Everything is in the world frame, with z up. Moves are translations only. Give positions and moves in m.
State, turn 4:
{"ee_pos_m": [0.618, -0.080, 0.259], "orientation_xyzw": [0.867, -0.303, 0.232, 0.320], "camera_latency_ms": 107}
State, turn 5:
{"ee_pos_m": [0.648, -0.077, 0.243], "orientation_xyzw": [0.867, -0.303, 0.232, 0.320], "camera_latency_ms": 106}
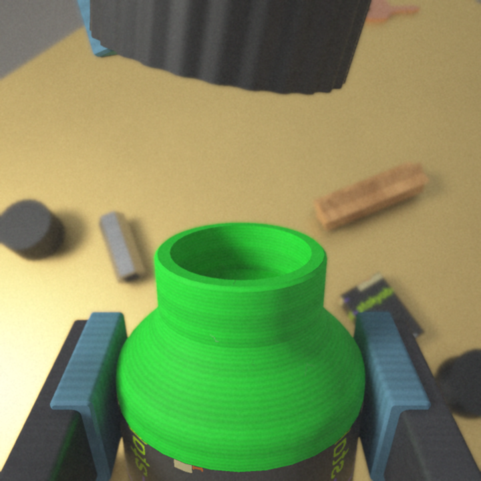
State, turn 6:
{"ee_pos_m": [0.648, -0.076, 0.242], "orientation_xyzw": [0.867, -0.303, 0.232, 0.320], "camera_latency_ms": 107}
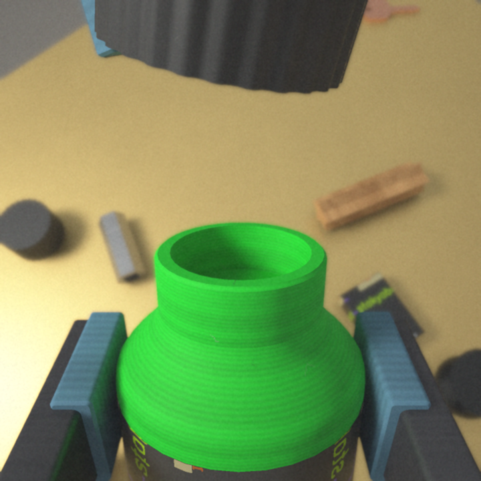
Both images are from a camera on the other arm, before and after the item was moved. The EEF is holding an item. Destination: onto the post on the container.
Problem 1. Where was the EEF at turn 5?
[0.648, -0.077, 0.243]

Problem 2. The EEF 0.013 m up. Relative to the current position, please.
[0.000, 0.000, 0.013]
